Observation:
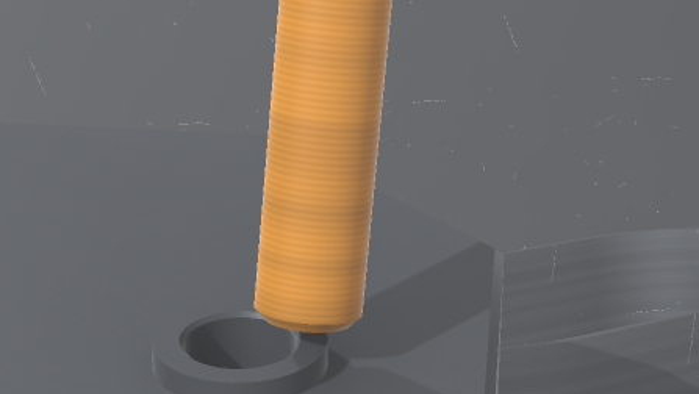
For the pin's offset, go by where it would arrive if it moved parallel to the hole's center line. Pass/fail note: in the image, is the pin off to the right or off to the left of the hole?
Off to the right

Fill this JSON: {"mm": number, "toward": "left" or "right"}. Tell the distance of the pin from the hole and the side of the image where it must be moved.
{"mm": 6.5, "toward": "left"}

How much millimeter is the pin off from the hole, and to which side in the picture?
6.5 mm to the right

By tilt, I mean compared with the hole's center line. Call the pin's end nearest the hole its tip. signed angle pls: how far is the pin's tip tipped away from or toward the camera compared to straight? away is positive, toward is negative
-13.0°

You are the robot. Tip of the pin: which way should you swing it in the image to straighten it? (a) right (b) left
a

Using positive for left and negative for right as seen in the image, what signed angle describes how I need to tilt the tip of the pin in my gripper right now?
-5.3°

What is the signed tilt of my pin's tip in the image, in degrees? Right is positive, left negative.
-5.3°
